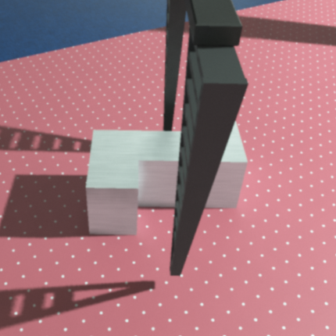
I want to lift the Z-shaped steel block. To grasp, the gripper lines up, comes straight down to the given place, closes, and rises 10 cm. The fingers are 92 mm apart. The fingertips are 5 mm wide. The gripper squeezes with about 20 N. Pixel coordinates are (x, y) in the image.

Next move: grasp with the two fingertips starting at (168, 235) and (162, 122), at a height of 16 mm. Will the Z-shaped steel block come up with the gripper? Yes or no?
Yes
